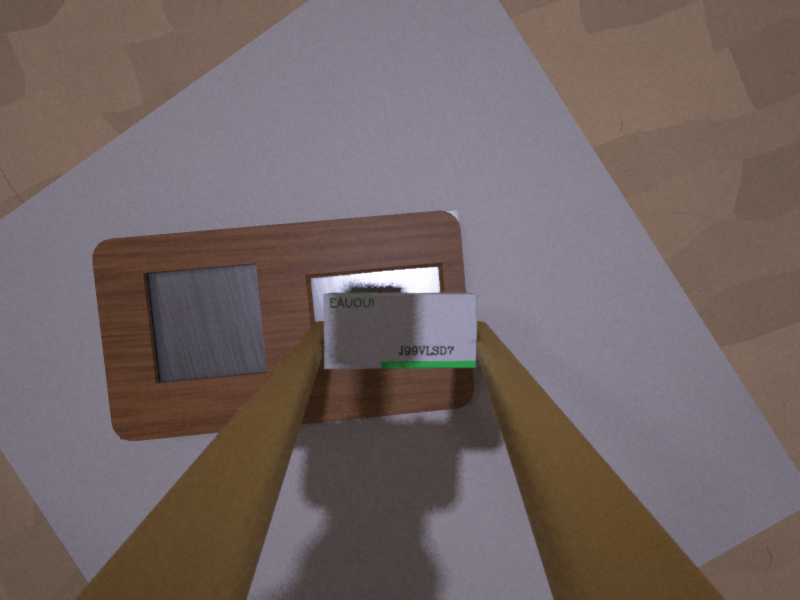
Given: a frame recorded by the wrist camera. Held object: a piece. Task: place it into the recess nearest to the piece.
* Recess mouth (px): [377, 307]
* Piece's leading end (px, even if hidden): [398, 323]
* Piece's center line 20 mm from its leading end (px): [399, 328]
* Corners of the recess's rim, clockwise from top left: [309, 278], [438, 266], [444, 336], [316, 348]
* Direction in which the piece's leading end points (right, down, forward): [-0.04, -0.04, 1.00]
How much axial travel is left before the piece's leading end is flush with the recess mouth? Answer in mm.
Hard to tell when looking along the axis: roughly 8 to 31 mm. A side view would help.
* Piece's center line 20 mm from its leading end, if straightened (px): [399, 328]
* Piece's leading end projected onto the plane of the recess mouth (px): [396, 319]
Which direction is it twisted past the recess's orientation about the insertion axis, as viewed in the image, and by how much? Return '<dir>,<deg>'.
clockwise,5
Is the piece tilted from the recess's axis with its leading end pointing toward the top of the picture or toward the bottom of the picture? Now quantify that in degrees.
0°
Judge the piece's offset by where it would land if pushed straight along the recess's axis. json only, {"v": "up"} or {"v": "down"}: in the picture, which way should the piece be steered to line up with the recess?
{"v": "up"}
